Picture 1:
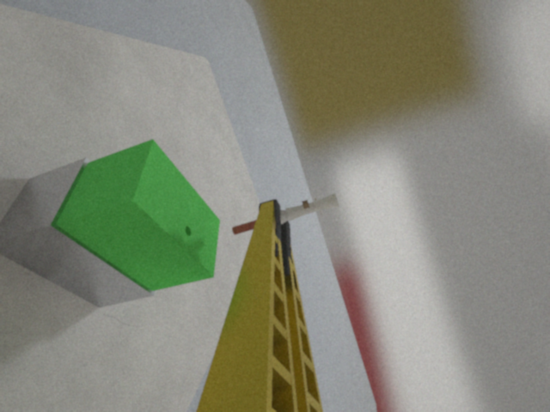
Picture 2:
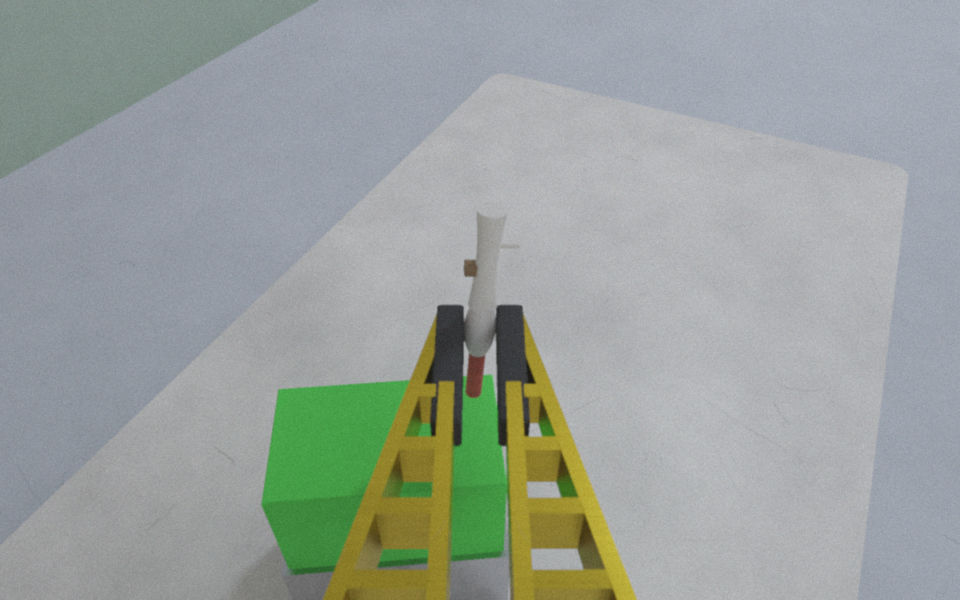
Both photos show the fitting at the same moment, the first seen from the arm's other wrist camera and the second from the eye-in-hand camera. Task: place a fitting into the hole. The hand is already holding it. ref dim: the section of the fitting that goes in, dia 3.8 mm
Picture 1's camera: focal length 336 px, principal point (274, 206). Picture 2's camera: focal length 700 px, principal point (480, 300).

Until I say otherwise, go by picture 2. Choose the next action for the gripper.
Tilt the fitting's back end 5° left and 7° closer to the camera, pivoting on its leading end. Move the fitting 18 mm left and 9 mm closer to the camera. Then slide it straight in.
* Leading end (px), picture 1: (233, 231)
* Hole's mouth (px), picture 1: (188, 231)
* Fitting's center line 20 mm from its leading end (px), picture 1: (275, 218)
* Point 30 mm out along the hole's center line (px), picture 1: (255, 213)
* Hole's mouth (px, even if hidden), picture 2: (402, 457)
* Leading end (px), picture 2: (473, 392)
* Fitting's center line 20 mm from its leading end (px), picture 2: (480, 325)
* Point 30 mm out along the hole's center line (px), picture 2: (390, 376)
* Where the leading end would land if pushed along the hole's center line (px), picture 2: (473, 421)
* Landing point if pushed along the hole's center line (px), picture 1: (211, 236)
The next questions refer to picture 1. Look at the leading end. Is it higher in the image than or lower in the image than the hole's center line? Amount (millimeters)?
5 mm lower
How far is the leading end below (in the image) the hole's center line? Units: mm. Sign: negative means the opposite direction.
+5
